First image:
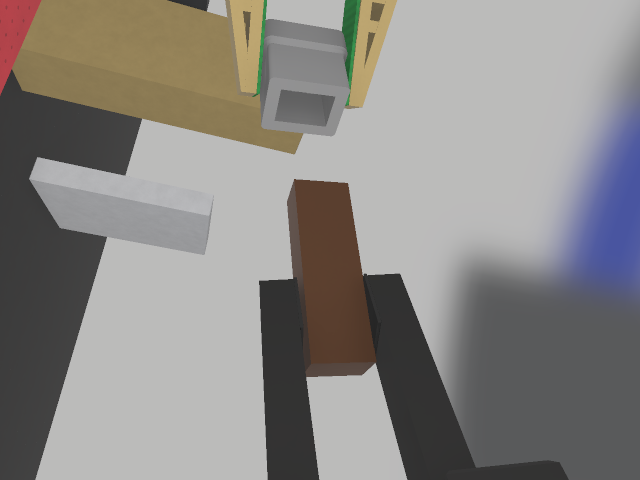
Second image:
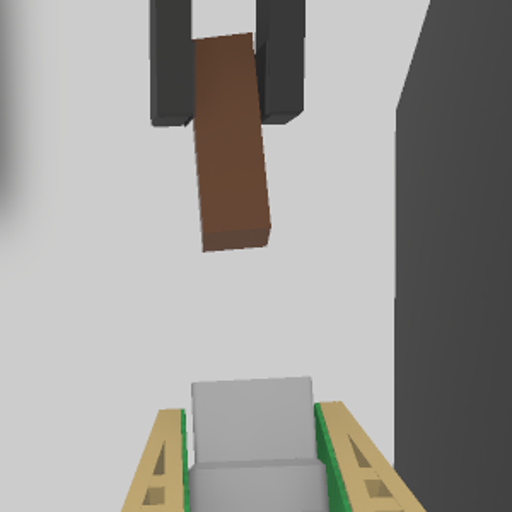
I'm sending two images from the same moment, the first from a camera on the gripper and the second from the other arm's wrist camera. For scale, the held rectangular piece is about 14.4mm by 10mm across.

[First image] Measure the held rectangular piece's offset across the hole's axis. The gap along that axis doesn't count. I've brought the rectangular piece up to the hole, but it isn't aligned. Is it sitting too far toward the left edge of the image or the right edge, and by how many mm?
The right edge, 0.8 mm

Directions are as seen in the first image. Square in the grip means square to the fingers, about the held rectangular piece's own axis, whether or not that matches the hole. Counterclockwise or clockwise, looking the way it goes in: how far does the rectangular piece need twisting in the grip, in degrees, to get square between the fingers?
counterclockwise, 9 degrees

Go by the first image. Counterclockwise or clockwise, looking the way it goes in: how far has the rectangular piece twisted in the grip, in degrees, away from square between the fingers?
clockwise, 9 degrees

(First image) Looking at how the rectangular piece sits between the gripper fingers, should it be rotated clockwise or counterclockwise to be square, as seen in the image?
Counterclockwise

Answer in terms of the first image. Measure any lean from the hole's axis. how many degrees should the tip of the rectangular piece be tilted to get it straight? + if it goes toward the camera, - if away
-4°

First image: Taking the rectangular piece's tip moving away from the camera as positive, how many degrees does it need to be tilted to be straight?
4°
